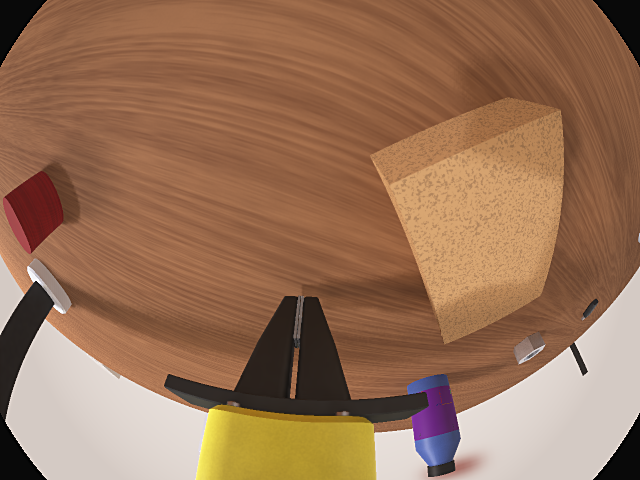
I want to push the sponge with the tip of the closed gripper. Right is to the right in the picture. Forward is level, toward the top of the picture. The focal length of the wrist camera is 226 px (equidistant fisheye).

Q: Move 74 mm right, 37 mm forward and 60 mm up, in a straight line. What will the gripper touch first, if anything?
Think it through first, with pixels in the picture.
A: Path of the gripper's tip: [301, 301] to [543, 367]
Height above the table: 7 mm to 68 mm
Nothing is in the way.
Answer: Nothing

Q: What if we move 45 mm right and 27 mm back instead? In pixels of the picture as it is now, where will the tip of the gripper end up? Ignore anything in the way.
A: [381, 329]

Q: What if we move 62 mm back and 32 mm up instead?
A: [304, 398]
